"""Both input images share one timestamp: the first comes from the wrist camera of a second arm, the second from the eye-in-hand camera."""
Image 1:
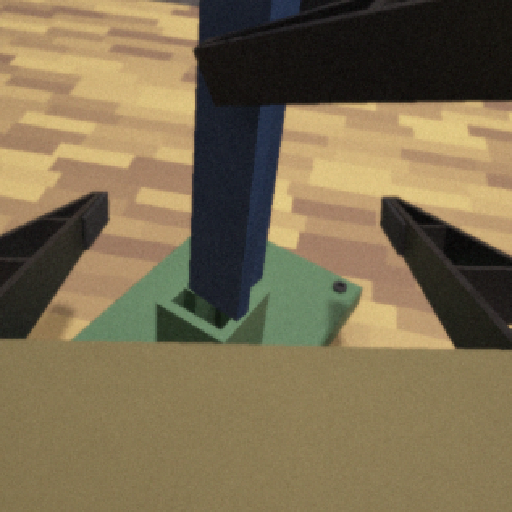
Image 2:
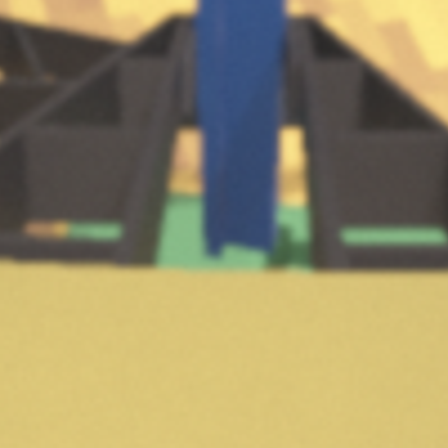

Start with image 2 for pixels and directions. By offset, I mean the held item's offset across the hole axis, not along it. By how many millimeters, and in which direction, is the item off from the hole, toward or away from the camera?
9.5 mm toward the camera

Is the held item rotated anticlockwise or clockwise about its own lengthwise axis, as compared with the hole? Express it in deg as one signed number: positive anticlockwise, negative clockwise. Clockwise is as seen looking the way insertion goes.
-5.6

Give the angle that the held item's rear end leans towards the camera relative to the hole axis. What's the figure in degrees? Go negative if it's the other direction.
0.0

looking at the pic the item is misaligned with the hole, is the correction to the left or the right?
to the right

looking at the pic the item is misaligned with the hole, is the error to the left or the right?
to the left

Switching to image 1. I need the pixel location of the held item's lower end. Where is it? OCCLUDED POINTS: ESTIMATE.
(232, 287)

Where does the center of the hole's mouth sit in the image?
(213, 296)

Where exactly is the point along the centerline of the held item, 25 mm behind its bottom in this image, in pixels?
(242, 182)

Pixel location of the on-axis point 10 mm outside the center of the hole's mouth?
(215, 264)

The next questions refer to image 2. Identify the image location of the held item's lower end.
(242, 236)

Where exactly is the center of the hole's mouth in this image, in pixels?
(298, 253)

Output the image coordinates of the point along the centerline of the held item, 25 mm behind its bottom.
(243, 148)

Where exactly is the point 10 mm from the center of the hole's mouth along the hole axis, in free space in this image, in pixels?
(301, 224)

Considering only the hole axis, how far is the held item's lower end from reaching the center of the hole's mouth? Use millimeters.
18.1 mm

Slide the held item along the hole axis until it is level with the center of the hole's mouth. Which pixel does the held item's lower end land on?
(242, 290)

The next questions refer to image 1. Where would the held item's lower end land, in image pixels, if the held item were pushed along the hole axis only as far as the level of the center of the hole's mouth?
(226, 348)
